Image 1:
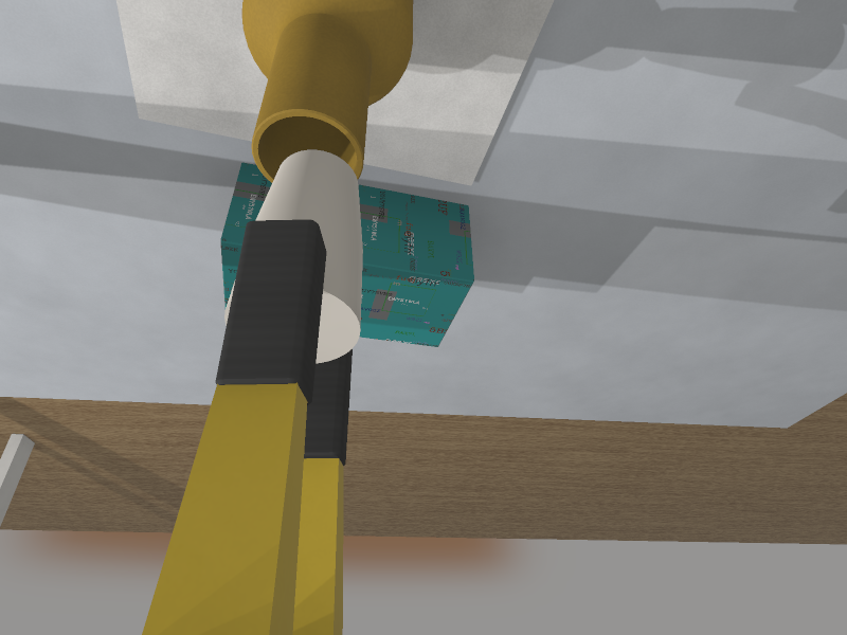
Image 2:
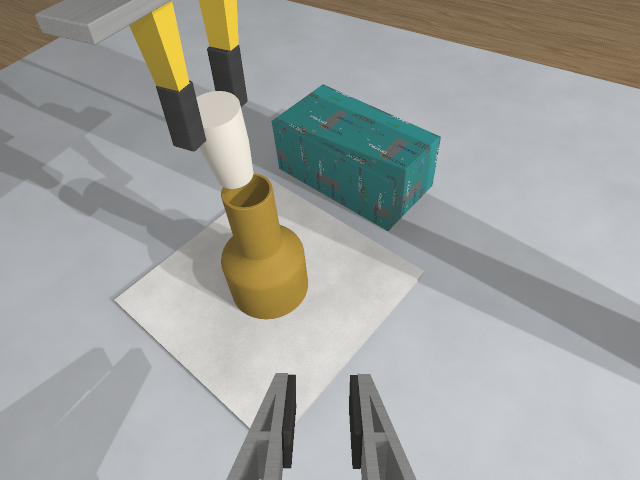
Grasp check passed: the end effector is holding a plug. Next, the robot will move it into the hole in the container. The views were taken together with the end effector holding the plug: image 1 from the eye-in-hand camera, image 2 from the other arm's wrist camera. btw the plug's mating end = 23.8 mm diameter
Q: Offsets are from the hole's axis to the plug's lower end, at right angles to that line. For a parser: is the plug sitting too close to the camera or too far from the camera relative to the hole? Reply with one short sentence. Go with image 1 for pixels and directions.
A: It is too close to the camera.
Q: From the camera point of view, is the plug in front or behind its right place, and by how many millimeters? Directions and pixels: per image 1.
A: In front, 2.5 mm
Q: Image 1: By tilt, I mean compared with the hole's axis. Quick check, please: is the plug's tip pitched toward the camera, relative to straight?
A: No
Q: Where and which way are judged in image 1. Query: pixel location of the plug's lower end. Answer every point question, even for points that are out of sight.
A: (318, 184)
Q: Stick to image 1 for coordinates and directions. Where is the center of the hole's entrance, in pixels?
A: (308, 158)
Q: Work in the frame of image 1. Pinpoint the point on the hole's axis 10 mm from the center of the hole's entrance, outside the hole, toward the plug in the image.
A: (303, 185)
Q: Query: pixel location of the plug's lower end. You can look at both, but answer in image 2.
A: (235, 175)
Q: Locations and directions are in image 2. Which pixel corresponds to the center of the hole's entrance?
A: (246, 190)
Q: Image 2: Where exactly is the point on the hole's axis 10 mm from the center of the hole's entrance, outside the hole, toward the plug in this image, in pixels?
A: (243, 176)
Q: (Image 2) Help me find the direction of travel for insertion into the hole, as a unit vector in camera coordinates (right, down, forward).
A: [0.04, 0.63, 0.77]
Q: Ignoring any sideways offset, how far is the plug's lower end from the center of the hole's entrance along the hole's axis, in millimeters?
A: 11.2 mm
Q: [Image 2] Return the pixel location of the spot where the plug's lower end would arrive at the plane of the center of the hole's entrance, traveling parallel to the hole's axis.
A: (239, 190)
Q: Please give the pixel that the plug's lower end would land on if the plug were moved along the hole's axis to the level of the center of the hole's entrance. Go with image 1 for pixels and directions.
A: (322, 153)
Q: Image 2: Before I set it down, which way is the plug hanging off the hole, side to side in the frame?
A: Left
